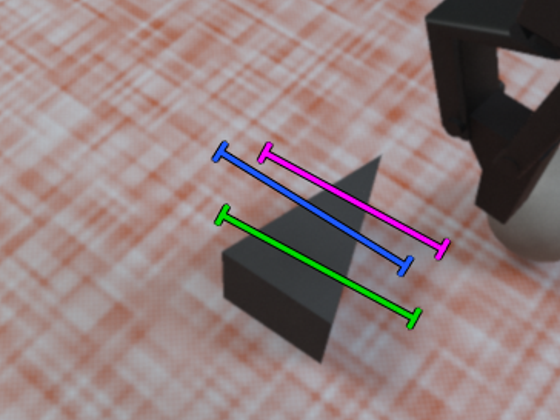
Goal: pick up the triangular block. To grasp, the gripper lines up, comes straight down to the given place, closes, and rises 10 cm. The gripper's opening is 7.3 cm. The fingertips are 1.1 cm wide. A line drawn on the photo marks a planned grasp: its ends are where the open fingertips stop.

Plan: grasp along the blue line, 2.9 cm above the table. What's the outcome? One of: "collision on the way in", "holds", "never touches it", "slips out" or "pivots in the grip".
holds
